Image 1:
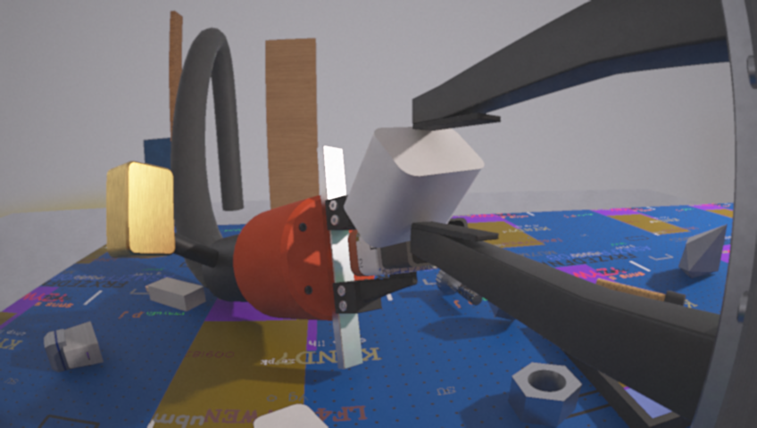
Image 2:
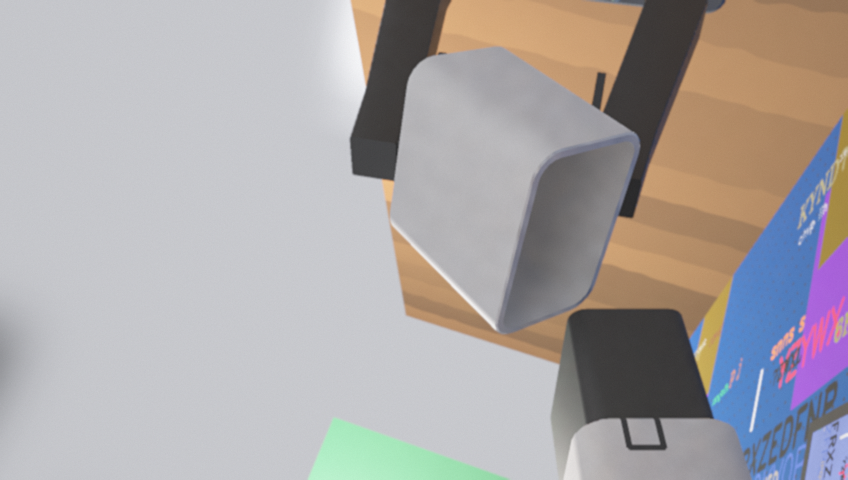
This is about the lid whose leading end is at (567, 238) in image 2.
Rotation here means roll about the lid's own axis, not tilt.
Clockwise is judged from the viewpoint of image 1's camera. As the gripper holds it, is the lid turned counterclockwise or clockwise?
counterclockwise
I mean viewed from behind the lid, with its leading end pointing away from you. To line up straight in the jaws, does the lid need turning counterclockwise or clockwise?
clockwise
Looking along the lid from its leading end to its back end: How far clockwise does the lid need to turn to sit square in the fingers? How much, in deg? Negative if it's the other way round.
-9
